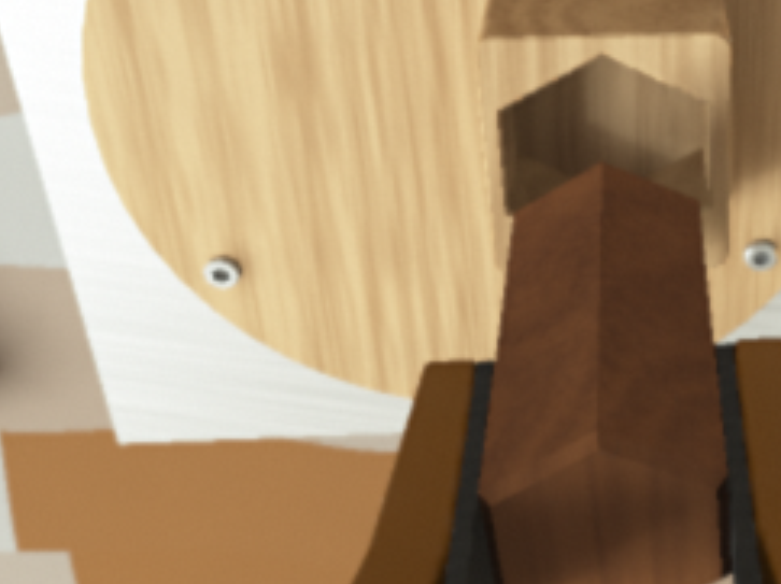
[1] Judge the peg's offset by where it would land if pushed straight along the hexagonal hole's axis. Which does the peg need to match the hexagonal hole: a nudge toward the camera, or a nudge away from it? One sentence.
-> It needs a nudge toward the camera.
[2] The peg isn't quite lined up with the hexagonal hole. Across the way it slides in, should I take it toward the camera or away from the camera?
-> toward
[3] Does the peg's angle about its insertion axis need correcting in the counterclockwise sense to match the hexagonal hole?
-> No.
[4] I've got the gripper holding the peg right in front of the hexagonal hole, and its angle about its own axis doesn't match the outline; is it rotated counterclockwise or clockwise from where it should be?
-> It's rotated 3° counterclockwise from where it should be.
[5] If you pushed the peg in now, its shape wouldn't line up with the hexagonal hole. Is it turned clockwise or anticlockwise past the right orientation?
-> It's turned anticlockwise past it.
